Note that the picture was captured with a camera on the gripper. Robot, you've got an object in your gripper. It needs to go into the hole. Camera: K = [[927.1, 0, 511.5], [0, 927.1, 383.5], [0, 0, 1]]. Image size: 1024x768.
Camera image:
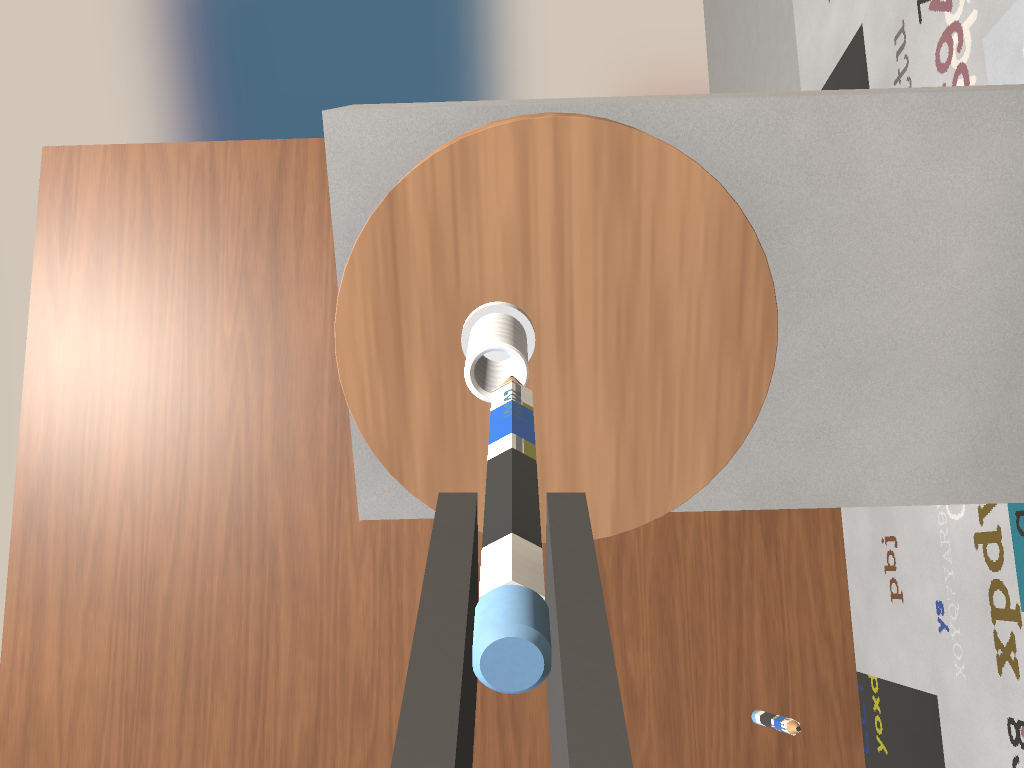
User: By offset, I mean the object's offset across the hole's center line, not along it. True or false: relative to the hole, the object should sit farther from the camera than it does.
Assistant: True

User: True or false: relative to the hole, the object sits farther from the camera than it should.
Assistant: False

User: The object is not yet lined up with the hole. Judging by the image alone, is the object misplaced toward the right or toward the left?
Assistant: Toward the right

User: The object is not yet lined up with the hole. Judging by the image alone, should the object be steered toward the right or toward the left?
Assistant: Toward the left

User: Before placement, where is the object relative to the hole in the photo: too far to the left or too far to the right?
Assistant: It's too far to the right.
